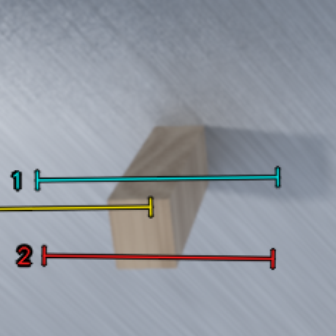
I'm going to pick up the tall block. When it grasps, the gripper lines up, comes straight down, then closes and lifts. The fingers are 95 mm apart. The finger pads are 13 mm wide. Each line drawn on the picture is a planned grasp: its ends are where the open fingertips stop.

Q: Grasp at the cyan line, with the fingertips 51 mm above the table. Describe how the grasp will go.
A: It's held firmly, and lifts cleanly.
